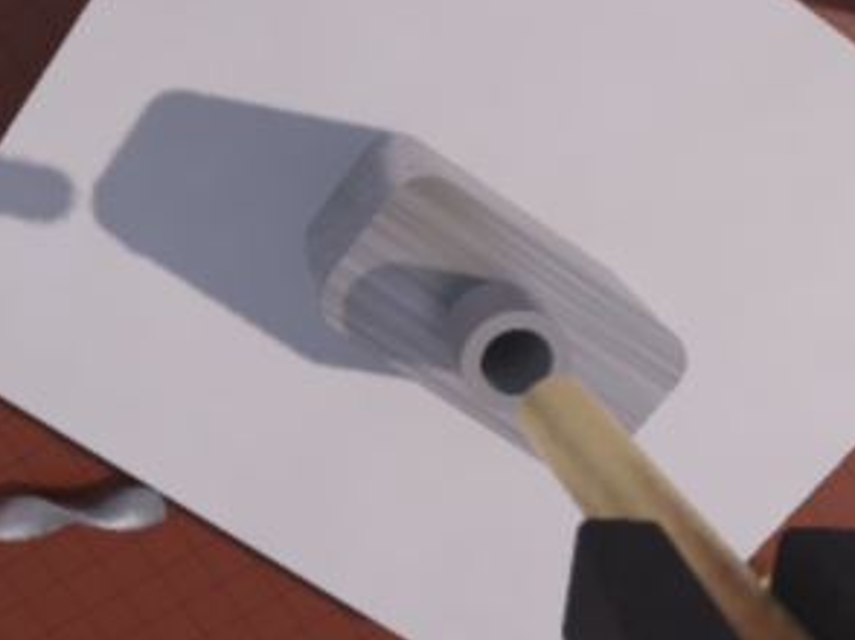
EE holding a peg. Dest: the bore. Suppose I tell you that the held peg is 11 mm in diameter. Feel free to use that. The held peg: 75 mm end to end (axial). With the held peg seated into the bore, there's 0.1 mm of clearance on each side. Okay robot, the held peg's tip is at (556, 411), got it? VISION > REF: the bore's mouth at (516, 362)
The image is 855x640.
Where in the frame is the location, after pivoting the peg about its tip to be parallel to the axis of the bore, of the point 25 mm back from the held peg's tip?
(612, 498)
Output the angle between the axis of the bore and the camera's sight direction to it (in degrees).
27°
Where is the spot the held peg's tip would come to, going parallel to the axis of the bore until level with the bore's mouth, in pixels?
(525, 364)
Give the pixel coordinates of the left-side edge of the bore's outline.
(480, 362)
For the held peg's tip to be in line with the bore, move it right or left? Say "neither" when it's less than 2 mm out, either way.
neither
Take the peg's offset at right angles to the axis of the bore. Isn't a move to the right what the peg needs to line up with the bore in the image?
No
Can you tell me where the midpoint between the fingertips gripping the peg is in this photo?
(711, 588)
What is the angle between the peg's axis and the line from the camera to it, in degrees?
32°
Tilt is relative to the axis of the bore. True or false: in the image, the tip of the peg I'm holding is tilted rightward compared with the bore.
False
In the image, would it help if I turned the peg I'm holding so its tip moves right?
Yes
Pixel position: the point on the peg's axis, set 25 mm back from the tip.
(625, 497)
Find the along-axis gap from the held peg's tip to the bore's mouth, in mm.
17.1 mm
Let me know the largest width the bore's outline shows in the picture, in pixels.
74 px
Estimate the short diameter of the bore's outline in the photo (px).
65 px
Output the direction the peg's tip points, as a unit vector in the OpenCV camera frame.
[-0.04, -0.32, 0.95]
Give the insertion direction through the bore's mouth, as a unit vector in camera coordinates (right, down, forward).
[0.02, -0.32, 0.95]
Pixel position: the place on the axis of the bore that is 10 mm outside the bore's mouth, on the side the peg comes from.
(533, 388)
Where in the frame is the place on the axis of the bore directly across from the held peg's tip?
(546, 409)
